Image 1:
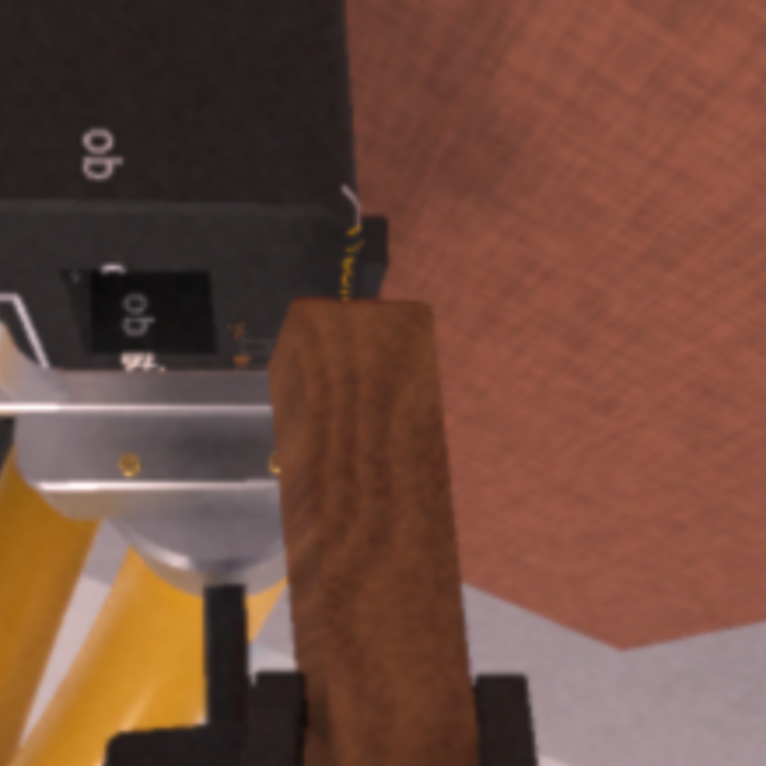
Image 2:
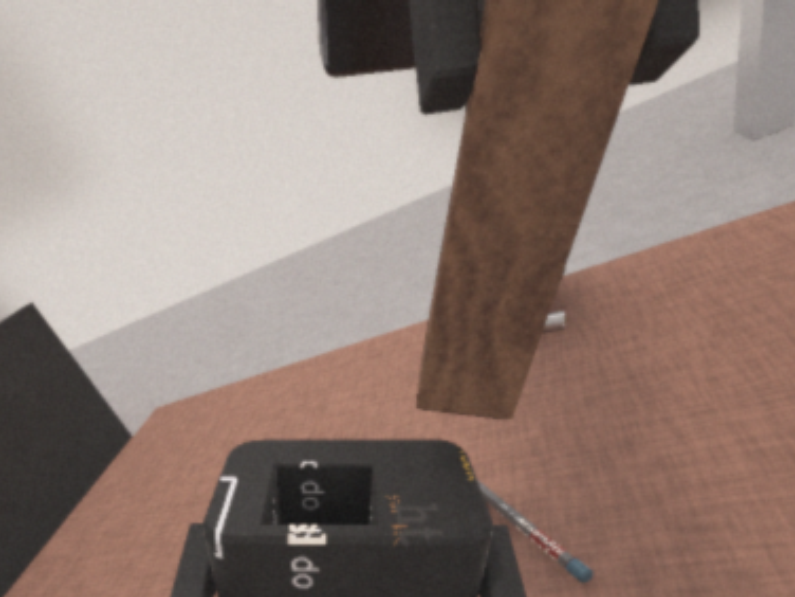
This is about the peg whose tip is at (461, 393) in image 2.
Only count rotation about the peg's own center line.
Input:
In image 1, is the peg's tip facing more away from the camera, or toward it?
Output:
Away

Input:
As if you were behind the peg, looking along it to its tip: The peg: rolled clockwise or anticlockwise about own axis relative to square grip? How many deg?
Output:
Clockwise, 17.4 degrees

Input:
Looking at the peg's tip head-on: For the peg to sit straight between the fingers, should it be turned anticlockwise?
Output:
No

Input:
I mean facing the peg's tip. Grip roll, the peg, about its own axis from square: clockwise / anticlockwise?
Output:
Anticlockwise

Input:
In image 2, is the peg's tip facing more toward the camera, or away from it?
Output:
Away
